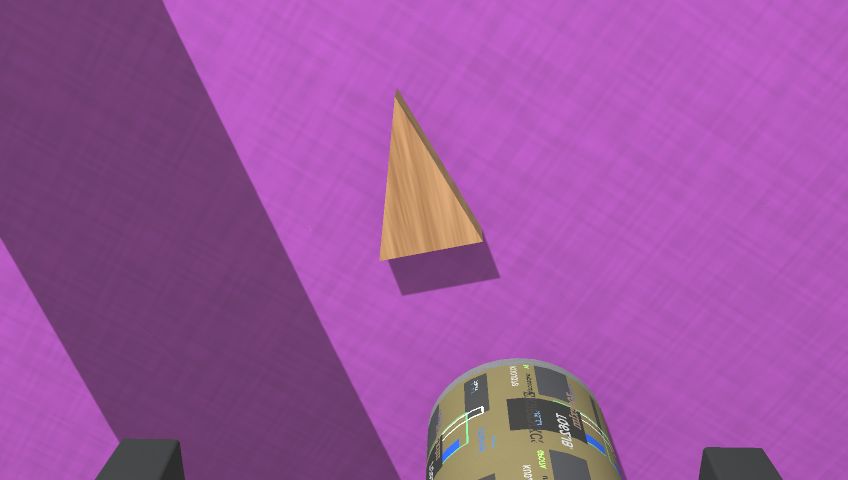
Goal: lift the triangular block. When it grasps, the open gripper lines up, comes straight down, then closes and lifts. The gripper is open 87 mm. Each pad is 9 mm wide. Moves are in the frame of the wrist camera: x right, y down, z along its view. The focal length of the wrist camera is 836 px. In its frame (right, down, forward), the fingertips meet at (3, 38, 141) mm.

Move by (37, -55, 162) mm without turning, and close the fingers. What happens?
A finger hits the triangular block on the way in.
